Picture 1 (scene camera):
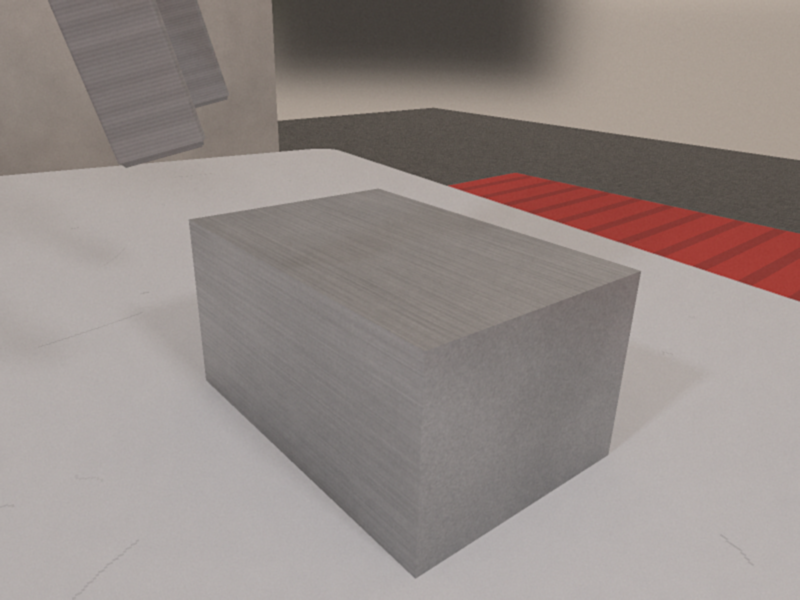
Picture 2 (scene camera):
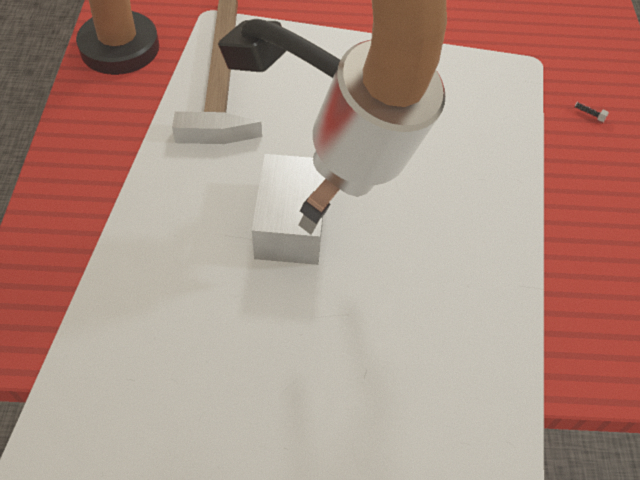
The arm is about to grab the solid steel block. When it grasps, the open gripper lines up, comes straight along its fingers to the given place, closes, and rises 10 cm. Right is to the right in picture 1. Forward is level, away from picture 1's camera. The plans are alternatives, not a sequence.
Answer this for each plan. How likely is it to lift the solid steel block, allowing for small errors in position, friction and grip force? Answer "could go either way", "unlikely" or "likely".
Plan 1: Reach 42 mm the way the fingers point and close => unlikely
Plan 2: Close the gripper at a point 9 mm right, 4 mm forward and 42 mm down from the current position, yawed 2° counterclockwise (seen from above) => unlikely
